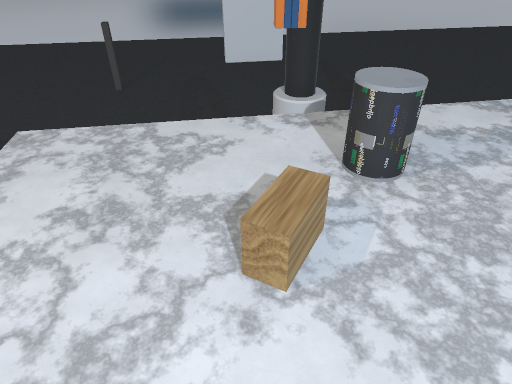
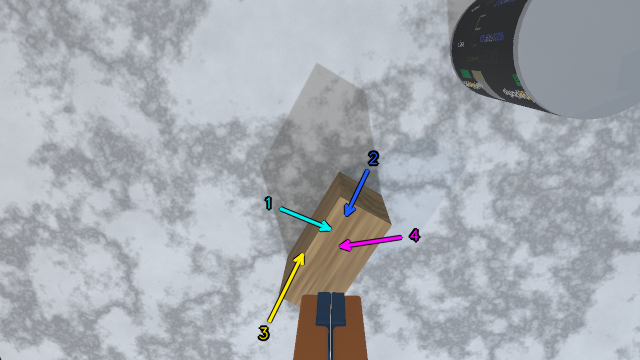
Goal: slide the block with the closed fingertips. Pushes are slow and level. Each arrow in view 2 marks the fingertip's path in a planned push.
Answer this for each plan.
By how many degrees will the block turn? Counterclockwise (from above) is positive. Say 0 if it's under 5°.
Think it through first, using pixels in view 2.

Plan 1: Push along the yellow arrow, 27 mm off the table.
Center of mass: (333, 242)
Path: (269, 321) to (302, 255)
Looking along the push, its line passes 17 mm left of the center of mass.
Pushing on the left turns it clockwise.
Answer: -11
